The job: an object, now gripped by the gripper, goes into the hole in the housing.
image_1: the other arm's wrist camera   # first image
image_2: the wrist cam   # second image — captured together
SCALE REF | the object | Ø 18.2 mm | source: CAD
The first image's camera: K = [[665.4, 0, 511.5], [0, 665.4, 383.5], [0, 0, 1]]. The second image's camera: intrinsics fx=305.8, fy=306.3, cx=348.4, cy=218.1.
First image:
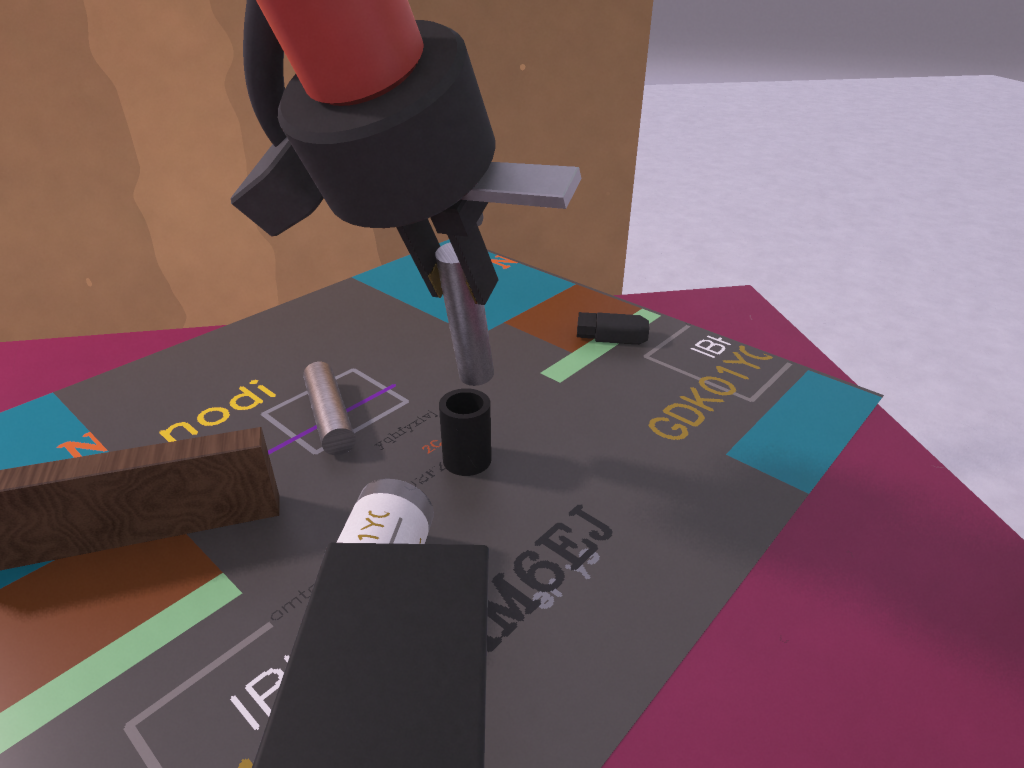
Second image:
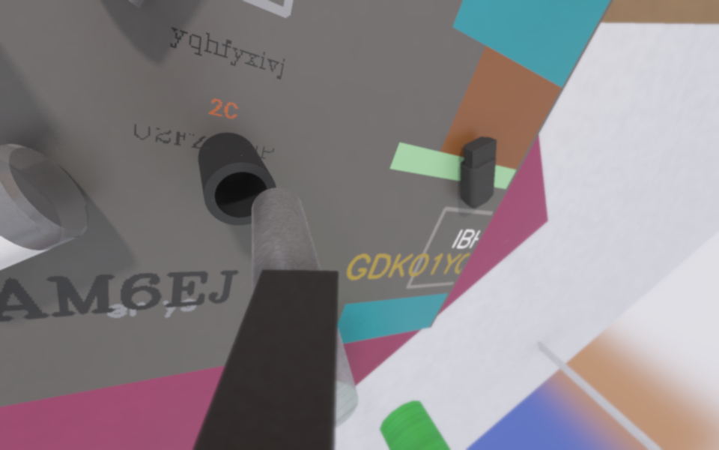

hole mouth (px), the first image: [464, 403]
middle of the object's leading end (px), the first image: [476, 373]
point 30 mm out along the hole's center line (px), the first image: [462, 353]
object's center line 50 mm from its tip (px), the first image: [462, 294]
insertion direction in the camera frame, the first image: [0.00, 0.83, 0.56]
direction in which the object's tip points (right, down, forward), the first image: [0.09, 0.73, 0.68]
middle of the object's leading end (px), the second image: [277, 210]
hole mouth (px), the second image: [242, 195]
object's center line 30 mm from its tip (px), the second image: [285, 260]
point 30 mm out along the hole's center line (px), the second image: [258, 238]
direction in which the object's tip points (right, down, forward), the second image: [-0.26, -0.50, 0.82]
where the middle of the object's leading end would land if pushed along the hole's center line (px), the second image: [269, 195]
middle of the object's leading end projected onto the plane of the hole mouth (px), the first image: [477, 393]
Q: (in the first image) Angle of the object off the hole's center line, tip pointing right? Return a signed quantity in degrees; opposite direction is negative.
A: 6.1
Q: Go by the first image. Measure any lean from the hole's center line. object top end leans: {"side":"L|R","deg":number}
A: {"side":"L","deg":6.1}
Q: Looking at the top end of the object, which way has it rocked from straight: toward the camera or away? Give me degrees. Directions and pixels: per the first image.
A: Toward the camera, 8.2°
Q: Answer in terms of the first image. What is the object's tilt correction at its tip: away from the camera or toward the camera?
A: The tip needs 8.2° toward the camera.
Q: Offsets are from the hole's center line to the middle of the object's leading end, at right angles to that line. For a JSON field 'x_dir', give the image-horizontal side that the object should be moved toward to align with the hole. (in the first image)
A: left
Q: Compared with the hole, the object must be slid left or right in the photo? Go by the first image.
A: Left
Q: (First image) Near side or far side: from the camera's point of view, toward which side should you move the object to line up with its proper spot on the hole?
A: Near side
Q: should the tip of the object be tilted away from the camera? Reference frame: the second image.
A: no
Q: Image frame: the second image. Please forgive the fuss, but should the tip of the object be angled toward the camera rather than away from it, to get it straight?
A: Yes
